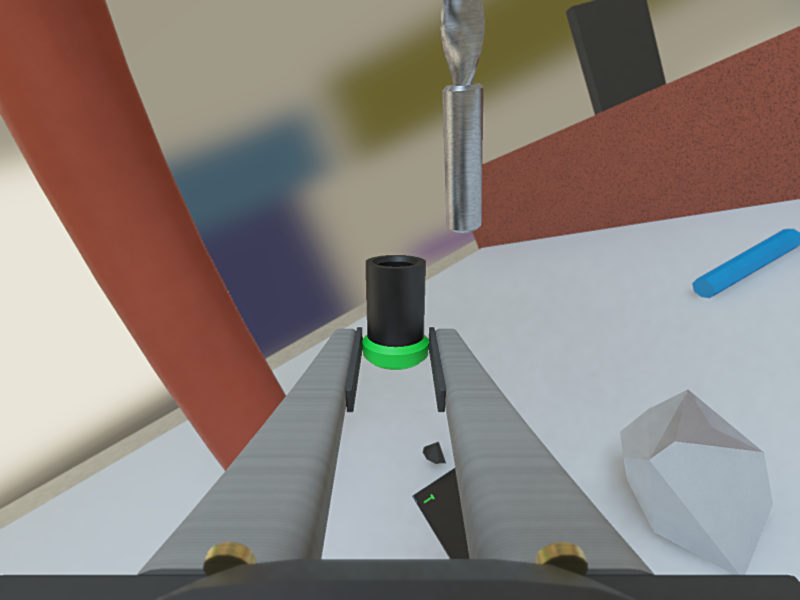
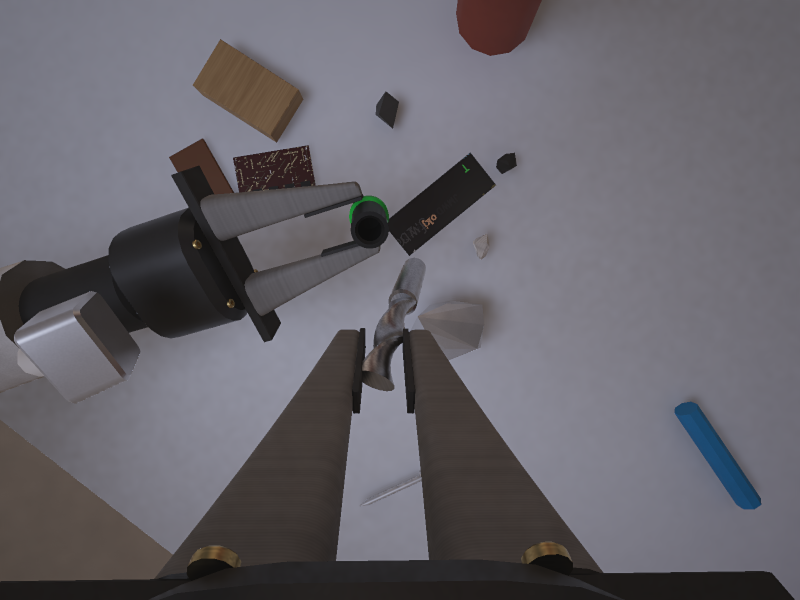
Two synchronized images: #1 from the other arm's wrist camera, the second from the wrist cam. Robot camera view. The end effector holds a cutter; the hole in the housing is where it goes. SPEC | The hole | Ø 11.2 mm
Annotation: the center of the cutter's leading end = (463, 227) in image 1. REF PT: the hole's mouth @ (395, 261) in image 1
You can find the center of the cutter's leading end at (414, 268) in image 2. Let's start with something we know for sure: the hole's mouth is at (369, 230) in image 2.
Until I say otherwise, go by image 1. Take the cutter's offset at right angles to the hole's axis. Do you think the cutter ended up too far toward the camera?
No

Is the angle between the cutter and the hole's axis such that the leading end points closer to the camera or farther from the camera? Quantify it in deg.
Farther, 13 deg

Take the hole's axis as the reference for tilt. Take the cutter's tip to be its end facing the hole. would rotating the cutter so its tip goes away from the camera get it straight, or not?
no

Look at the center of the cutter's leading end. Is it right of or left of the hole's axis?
Right

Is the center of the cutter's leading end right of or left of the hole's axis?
Right

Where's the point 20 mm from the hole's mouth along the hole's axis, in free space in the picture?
(395, 190)

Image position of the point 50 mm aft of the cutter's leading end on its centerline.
(462, 42)

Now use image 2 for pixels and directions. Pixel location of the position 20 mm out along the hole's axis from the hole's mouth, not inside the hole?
(370, 243)

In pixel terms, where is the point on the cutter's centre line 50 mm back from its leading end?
(398, 314)

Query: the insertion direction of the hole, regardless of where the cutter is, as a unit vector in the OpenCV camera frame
[-0.07, -0.44, 0.90]

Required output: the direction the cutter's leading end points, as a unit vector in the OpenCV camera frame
[0.16, -0.41, 0.90]

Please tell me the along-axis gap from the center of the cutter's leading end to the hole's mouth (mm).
7.7 mm

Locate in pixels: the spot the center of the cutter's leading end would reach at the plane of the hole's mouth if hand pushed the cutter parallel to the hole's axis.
(412, 262)

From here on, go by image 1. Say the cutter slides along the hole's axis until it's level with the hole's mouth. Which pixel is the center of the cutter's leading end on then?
(462, 251)

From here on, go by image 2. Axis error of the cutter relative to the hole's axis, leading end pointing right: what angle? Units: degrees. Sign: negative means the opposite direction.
13

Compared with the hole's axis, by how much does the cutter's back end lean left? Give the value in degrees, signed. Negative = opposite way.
13
